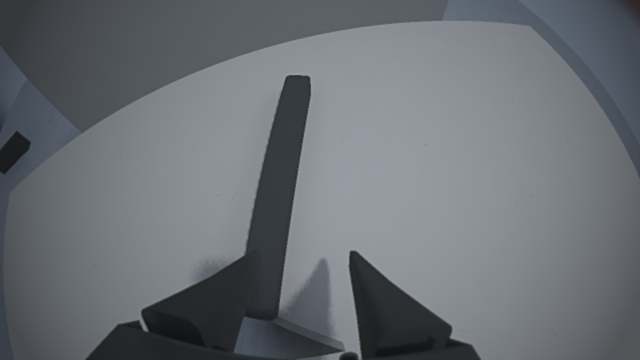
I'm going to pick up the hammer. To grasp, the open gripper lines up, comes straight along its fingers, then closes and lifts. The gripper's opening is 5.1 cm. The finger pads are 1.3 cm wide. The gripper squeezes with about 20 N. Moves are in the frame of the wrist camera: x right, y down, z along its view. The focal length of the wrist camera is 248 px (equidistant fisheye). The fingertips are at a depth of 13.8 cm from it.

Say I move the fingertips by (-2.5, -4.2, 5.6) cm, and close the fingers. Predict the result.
It swings in the fingers, since they grip too far from its center of mass.
